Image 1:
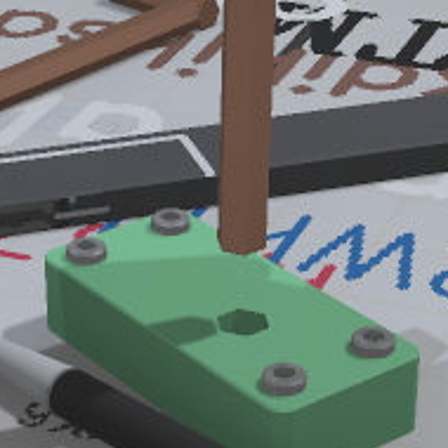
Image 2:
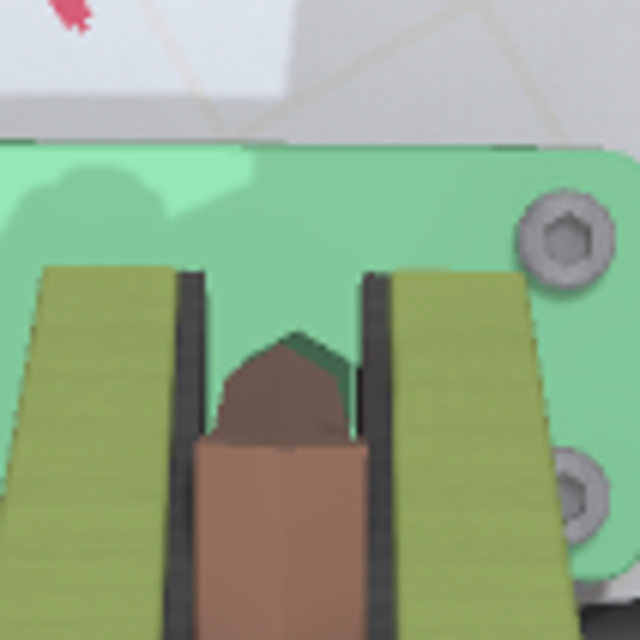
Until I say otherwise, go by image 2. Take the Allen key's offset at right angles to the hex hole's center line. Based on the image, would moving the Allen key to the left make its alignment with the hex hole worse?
Yes
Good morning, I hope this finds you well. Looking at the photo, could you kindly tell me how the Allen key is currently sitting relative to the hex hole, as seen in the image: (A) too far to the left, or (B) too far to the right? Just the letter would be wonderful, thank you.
A
